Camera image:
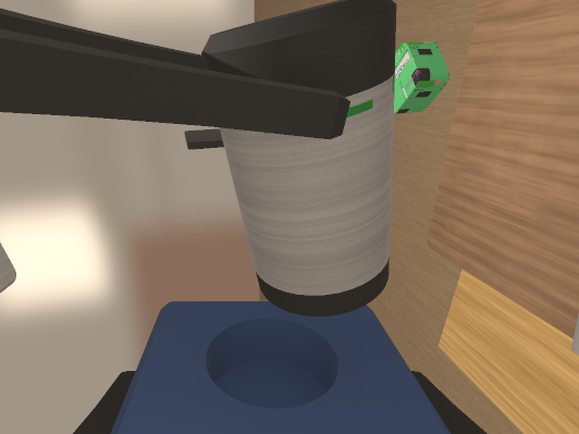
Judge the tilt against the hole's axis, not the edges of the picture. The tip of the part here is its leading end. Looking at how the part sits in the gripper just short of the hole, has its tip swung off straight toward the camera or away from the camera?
Its tip has swung 13° away from the camera.
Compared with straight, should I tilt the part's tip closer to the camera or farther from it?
Closer to the camera.
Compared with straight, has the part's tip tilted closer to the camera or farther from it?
Farther from the camera.
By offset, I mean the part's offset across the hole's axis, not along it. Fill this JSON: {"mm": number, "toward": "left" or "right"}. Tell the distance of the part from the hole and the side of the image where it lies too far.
{"mm": 10.5, "toward": "right"}
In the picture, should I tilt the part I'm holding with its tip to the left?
Yes
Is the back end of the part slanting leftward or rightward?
It slants leftward.
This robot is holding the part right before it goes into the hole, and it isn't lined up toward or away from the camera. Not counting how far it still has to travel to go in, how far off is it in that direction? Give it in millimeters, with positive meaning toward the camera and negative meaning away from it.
-3.7 mm
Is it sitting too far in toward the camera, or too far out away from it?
Too far out away from it
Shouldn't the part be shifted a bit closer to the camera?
Yes
